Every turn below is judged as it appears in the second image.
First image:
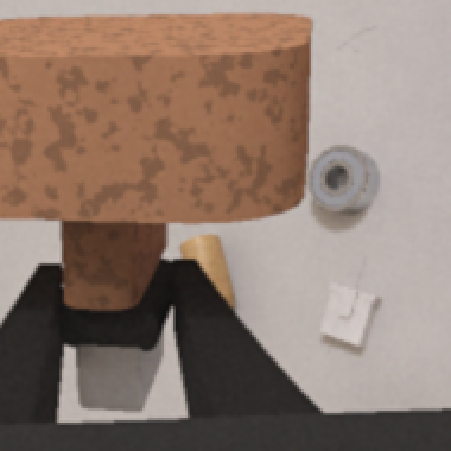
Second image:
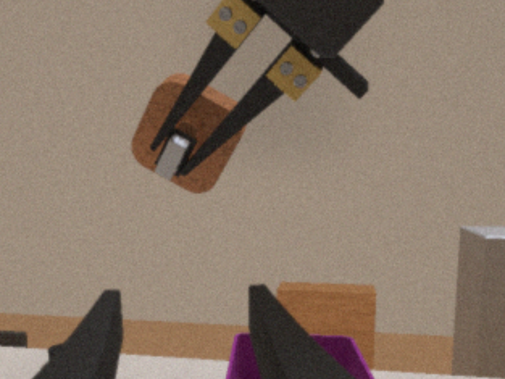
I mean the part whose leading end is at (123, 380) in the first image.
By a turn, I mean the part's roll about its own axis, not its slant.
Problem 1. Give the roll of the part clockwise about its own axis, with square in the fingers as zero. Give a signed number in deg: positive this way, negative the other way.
-12
